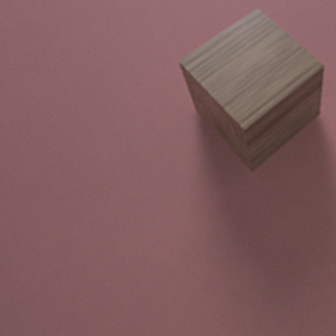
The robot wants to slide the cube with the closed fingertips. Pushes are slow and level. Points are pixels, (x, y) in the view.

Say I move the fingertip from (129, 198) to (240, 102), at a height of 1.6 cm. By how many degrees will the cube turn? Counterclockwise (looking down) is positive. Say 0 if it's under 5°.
0
